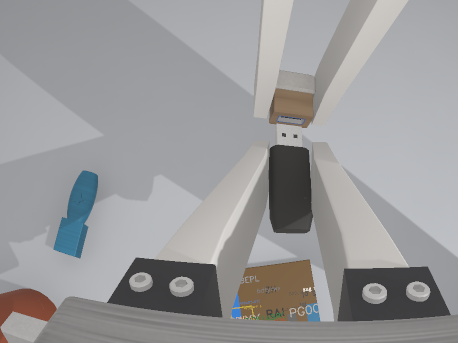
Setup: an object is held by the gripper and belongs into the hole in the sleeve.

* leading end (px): (287, 127)
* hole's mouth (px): (290, 120)
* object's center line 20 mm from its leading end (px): (289, 166)
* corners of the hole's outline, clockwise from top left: (279, 116), (304, 119), (302, 124), (277, 121)
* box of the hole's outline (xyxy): [277, 116, 304, 124]
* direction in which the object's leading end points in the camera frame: [-0.04, -0.92, 0.40]
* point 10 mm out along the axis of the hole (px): (290, 139)
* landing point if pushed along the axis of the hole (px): (287, 117)
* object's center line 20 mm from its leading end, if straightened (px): (287, 167)
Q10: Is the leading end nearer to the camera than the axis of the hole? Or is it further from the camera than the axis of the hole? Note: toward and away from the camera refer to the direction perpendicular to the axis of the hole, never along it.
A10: nearer
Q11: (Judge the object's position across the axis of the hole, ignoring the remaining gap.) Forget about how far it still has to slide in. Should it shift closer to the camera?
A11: No
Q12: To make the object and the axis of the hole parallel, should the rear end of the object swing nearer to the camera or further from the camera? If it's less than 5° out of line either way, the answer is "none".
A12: none
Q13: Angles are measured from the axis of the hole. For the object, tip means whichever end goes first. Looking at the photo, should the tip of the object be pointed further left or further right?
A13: It should be pointed further right.
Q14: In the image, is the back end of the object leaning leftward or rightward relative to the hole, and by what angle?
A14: Rightward, 2°
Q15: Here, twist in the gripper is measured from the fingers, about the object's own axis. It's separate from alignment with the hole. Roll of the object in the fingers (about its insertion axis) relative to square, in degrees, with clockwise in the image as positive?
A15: 18°
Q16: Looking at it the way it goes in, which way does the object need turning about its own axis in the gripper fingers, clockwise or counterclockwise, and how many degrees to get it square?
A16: 18° counterclockwise
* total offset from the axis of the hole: 2.6 mm
